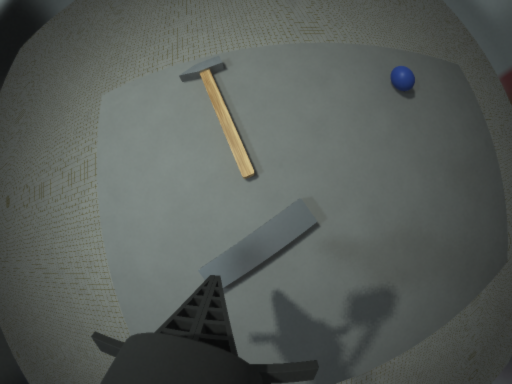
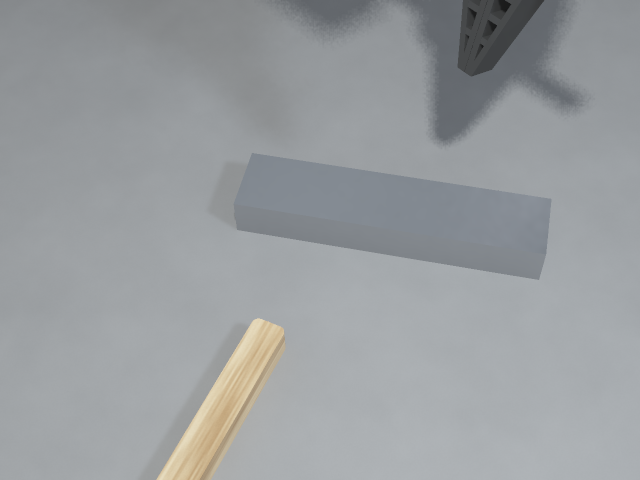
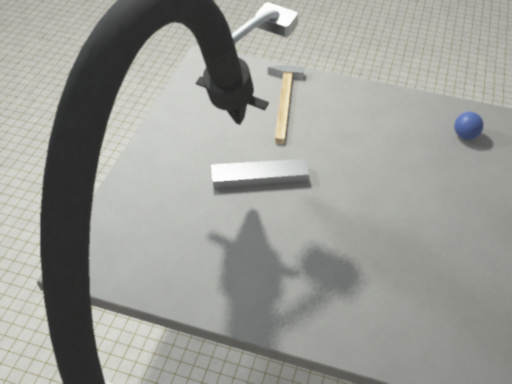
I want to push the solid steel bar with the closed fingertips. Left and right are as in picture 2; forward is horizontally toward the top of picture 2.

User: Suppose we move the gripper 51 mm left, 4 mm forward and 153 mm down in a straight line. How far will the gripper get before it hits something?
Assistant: About 124 mm
